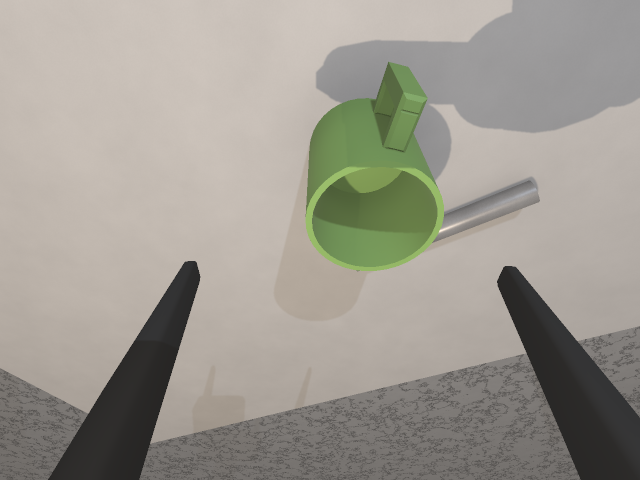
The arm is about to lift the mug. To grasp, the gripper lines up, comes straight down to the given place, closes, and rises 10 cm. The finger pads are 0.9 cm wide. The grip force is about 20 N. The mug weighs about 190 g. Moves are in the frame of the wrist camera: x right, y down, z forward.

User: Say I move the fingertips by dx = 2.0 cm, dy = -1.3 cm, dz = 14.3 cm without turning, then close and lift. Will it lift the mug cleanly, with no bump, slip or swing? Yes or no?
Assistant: No

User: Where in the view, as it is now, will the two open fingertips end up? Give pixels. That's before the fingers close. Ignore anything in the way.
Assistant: [297, 233] and [428, 235]
